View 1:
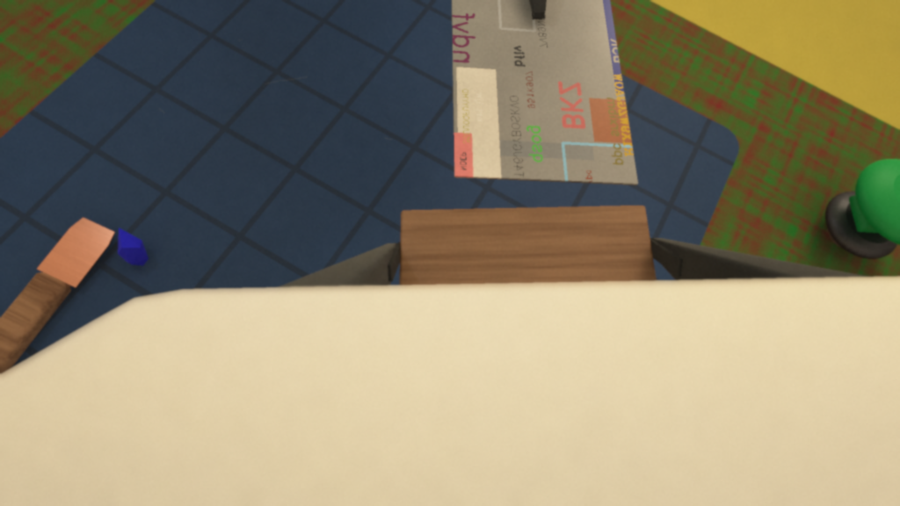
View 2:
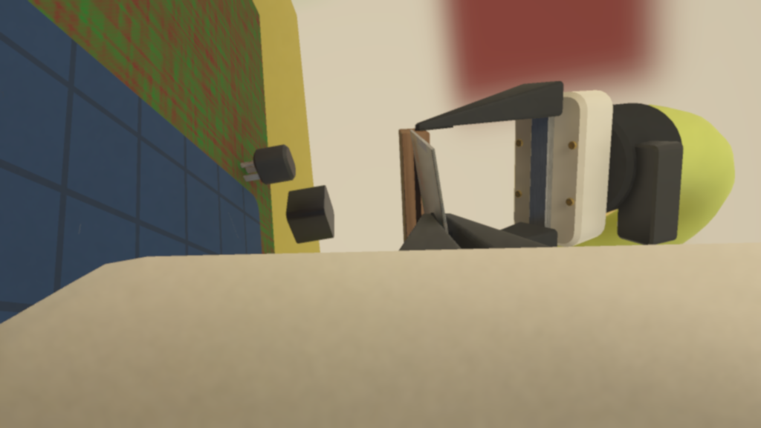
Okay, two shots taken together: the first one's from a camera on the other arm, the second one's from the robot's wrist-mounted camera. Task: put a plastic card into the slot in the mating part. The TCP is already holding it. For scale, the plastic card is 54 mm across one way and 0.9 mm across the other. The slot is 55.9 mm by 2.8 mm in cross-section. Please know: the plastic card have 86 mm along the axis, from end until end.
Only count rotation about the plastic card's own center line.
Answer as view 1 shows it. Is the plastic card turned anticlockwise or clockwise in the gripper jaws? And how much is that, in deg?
clockwise, 9°

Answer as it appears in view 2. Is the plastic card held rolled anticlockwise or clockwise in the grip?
anticlockwise

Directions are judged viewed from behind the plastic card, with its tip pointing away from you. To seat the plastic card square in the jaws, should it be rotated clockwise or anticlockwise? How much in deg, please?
clockwise, 9°

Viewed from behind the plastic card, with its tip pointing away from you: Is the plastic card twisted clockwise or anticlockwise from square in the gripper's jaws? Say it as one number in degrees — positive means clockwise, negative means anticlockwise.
-9
